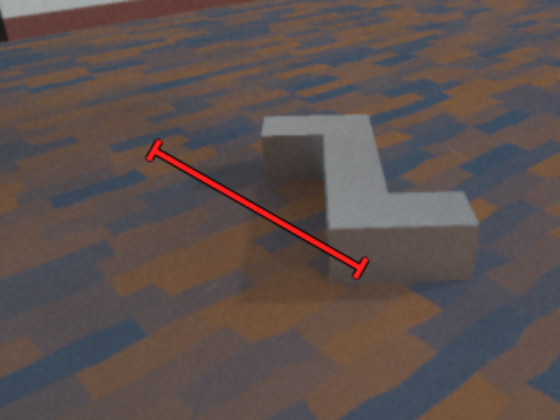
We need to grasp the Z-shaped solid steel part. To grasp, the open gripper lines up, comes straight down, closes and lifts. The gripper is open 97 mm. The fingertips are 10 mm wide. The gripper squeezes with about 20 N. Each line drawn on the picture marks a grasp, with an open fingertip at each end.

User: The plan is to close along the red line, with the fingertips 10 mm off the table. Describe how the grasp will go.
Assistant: A finger catches its edge, and pushes it aside.
